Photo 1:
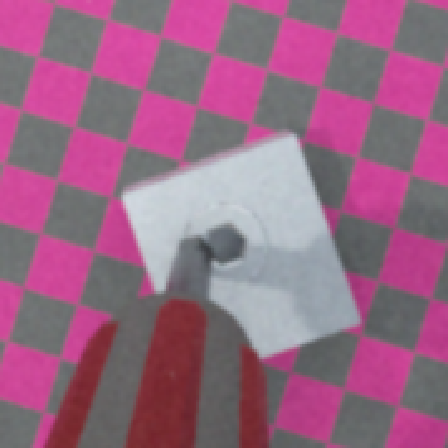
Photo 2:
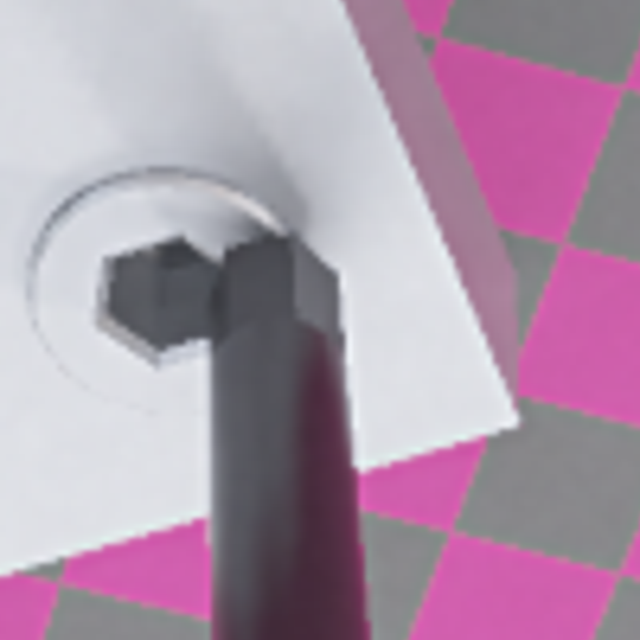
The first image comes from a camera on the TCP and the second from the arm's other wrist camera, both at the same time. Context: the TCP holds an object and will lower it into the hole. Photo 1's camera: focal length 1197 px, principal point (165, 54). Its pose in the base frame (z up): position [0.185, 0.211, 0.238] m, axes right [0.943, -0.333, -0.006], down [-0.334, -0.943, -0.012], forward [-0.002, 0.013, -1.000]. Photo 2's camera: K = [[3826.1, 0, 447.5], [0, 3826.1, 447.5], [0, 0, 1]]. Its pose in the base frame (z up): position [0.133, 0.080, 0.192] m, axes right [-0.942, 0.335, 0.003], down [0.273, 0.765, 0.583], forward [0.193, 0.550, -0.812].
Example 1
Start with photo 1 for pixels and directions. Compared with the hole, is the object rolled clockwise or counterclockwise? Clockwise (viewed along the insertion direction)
clockwise
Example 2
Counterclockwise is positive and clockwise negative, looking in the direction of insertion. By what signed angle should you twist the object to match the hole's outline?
+6°
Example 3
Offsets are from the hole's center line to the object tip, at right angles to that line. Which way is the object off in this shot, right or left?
It's off to the left.
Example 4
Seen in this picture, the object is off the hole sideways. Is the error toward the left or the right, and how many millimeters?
Toward the left, 5.5 mm
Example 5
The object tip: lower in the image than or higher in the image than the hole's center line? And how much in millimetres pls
1.2 mm lower
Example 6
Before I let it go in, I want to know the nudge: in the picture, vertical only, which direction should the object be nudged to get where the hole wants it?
Up
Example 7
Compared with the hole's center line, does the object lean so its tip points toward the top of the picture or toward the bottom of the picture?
up
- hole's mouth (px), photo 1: (225, 245)
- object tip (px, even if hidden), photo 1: (194, 253)
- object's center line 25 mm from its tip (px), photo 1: (187, 293)
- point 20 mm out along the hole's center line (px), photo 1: (230, 264)
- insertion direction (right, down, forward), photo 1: [0.01, 0.01, 1.00]
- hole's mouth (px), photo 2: (169, 301)
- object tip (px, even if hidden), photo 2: (273, 286)
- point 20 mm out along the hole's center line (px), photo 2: (145, 532)
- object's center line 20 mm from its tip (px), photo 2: (283, 482)
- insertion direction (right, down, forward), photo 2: [0.00, -0.58, 0.81]
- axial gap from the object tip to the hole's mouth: 0.5 mm
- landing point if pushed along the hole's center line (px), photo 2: (273, 281)
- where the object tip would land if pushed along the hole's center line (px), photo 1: (194, 252)
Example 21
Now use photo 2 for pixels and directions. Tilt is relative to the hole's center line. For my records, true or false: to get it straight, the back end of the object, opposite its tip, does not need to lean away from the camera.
False
